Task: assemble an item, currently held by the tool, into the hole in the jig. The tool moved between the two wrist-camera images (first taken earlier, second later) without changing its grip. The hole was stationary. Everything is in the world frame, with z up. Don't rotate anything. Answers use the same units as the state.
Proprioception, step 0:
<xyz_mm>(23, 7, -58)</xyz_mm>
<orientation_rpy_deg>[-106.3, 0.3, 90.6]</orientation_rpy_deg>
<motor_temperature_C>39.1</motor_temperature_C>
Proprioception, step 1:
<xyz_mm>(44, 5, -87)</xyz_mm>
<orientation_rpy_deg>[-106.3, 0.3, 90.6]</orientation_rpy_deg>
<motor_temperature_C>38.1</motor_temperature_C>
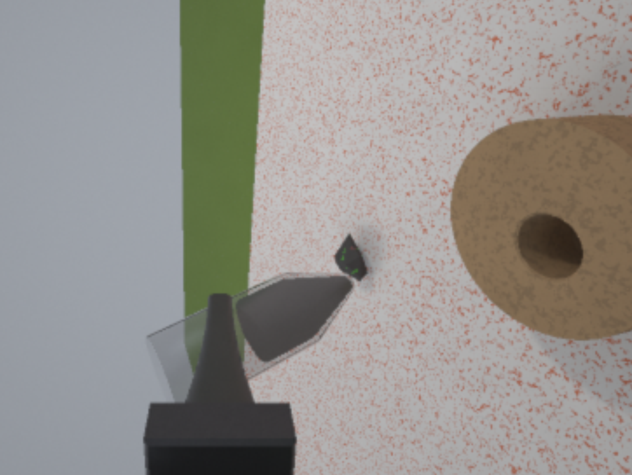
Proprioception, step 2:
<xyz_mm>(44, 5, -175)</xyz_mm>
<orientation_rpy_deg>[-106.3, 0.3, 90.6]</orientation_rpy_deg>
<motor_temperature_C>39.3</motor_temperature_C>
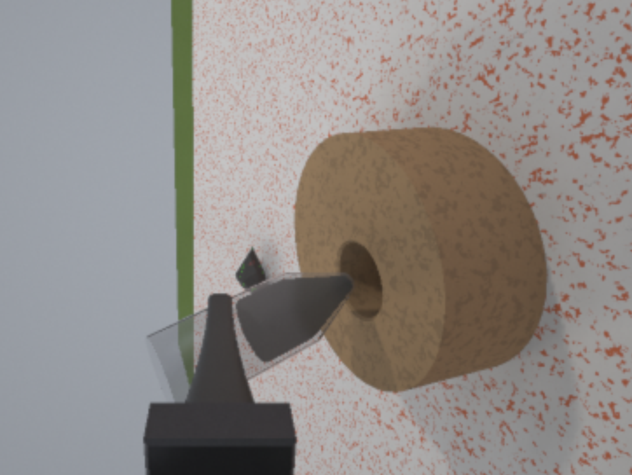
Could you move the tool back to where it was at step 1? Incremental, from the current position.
(0, 0, 88)

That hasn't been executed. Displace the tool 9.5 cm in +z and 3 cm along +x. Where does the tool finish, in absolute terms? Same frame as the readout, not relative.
(74, 5, -80)
